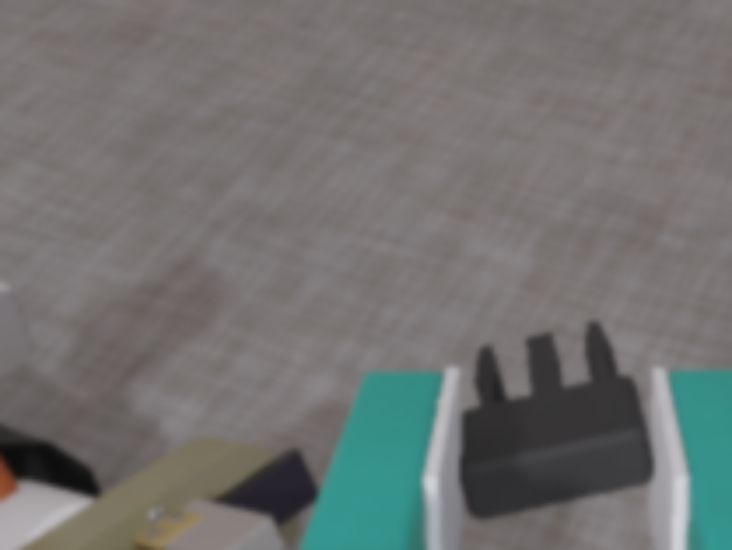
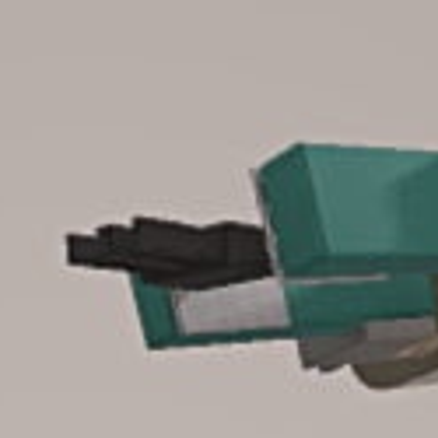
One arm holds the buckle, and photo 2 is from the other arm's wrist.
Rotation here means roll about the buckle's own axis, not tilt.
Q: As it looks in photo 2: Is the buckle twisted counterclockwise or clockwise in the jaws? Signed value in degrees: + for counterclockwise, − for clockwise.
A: -12.3
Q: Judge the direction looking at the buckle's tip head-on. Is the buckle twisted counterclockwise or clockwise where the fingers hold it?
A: Clockwise
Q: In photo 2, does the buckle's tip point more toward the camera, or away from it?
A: Toward
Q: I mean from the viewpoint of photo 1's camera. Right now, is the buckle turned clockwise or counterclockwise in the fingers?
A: Counterclockwise
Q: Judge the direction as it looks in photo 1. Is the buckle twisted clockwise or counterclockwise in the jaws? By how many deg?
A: 12.3° counterclockwise
